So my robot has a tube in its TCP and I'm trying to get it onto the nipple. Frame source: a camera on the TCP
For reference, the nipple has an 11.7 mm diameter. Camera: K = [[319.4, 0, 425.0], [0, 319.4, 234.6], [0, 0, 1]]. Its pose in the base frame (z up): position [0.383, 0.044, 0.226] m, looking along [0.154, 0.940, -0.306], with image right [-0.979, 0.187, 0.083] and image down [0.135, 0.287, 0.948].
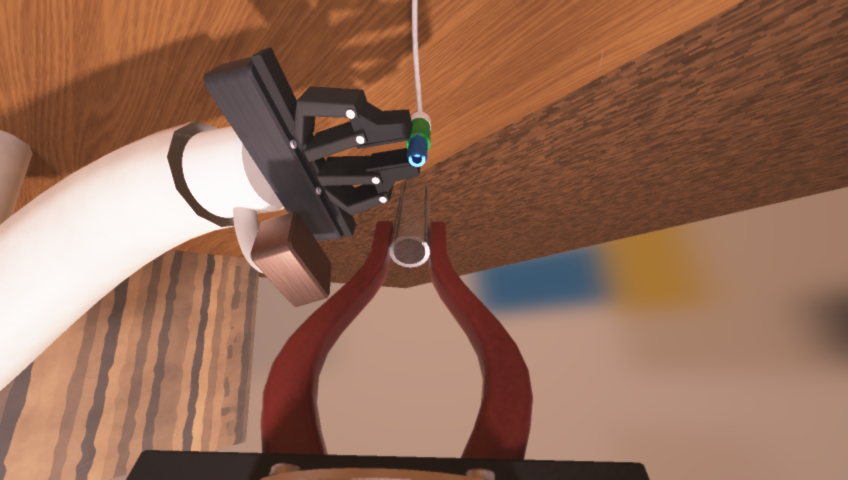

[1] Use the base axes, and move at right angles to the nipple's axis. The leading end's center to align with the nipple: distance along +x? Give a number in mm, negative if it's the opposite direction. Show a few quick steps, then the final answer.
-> Move right ≈ -0.2 mm, along [-0.96, 0.25, 0.14]
Move to the far side ≈ -3.0 mm, along [0.29, 0.83, 0.47]
x: -0.2 × -0.96 + -3.0 × 0.29 = -0.7 mm
Final answer: -0.7
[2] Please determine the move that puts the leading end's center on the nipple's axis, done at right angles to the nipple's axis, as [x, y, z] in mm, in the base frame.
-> [-0.7, -2.6, -1.5]
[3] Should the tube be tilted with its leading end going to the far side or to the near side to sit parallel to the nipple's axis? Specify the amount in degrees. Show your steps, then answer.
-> Leading end at (415, 189)
50 mm back along its center line: (409, 249)
If it were straight, that would be at (409, 263)
The difference has a component of 13.0 px to the near side
At about 1.77 px/mm, that's 13.0 / 1.77 = 7.3 mm
Its rear end leans asin(7.3 / 50) = 8° that way, so its leading end points to the far side
Final answer: near side, 8°
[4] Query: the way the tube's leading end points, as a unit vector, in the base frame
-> [0.04, 0.61, -0.79]
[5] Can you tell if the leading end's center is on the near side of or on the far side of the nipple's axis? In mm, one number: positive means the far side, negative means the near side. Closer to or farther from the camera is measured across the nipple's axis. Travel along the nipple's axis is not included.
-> 3.0
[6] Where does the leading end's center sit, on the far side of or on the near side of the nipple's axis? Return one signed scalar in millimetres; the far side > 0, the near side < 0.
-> 3.0
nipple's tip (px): (417, 159)
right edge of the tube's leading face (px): (429, 191)
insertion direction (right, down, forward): [0.02, -0.68, 0.73]
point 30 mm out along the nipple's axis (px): (414, 190)
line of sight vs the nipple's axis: 30°
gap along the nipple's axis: 25.1 mm
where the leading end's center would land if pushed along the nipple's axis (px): (417, 164)
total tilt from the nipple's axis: 8°
